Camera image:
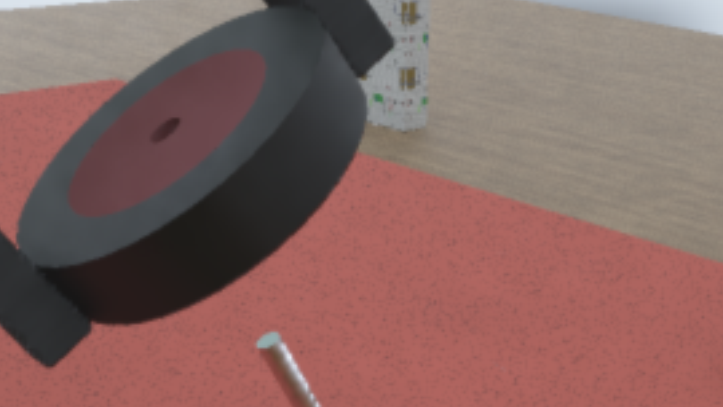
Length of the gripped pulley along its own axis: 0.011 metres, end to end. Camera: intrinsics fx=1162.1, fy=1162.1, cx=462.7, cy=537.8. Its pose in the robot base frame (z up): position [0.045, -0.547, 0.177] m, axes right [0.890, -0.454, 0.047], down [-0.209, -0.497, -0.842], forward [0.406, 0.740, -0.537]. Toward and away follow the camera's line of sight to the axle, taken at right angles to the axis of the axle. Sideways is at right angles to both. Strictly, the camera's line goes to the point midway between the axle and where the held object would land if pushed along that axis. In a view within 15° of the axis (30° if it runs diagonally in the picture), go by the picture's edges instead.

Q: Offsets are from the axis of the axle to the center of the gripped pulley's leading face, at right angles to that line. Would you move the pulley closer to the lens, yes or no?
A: Yes

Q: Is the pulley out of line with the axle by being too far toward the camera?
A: No

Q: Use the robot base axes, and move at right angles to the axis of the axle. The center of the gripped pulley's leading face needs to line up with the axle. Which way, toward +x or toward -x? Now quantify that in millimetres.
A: -x, 3.6 mm

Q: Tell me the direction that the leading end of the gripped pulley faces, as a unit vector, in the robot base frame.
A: [0.57, 0.01, -0.82]

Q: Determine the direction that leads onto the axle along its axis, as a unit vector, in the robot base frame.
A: [0.43, 0.00, -0.90]

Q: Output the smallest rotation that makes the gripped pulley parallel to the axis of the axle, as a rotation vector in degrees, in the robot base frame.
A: [0, 9, 0]

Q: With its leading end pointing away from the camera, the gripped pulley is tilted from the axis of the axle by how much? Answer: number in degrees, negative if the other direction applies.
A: 1.4

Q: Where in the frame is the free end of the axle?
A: [267, 340]

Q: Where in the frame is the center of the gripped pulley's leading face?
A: [216, 196]

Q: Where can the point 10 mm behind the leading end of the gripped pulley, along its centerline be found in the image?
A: [170, 137]

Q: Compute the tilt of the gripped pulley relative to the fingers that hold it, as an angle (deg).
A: 12.3°

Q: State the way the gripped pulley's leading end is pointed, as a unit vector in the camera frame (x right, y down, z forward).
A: [0.47, 0.57, 0.68]

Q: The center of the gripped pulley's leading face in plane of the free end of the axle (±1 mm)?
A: No

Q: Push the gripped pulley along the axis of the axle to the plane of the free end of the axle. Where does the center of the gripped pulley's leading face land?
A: [288, 323]
